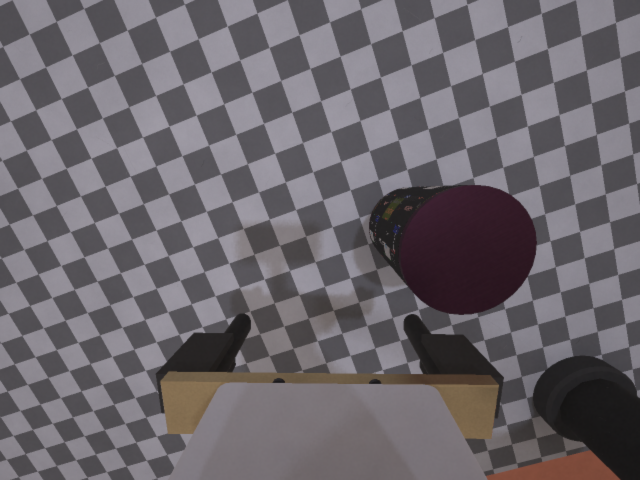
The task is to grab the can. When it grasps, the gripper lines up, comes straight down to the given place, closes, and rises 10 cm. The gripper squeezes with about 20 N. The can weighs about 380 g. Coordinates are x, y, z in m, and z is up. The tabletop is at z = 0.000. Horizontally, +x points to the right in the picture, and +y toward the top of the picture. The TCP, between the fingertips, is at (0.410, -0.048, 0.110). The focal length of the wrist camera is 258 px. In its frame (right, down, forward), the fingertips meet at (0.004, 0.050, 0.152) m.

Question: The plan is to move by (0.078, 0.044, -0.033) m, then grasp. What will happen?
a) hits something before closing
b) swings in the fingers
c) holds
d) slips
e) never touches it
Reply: c
